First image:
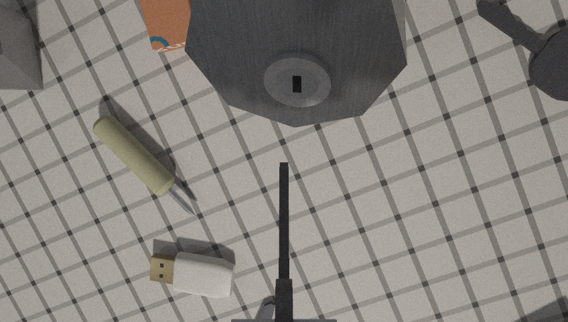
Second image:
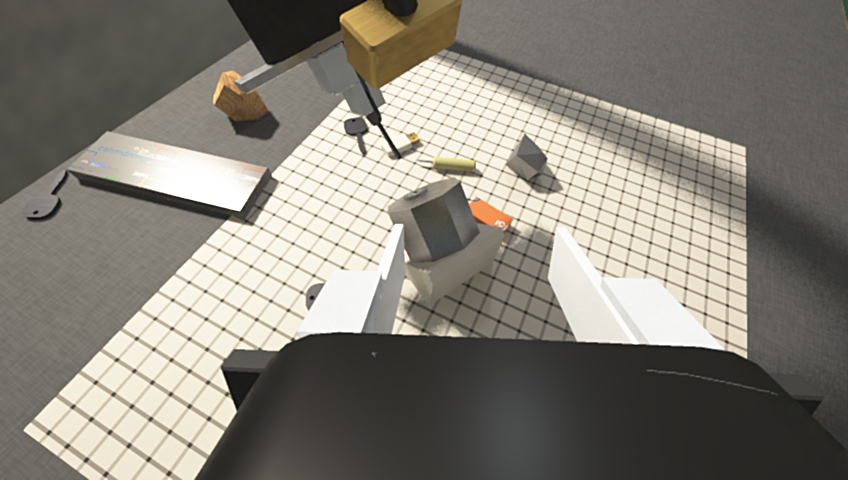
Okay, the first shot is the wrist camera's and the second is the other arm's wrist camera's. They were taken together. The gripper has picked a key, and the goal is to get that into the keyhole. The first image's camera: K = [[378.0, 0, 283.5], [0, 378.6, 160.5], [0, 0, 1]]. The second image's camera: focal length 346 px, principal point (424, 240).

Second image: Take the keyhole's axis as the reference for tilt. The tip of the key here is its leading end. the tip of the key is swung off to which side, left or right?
right
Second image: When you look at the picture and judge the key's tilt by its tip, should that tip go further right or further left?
The tip should go further left.
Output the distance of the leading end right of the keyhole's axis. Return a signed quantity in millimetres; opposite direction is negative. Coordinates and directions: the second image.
-0.3
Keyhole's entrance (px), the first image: (296, 84)
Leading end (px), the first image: (284, 164)
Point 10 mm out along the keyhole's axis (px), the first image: (292, 110)
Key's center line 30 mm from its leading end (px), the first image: (284, 289)
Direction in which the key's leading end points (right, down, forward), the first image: [0.00, -0.86, 0.50]
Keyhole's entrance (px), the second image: (415, 192)
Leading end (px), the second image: (400, 159)
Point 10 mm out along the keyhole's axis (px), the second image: (409, 180)
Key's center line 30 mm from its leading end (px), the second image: (377, 122)
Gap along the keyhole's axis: 27.1 mm
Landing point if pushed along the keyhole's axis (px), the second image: (414, 192)
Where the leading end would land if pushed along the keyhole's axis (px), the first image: (297, 85)
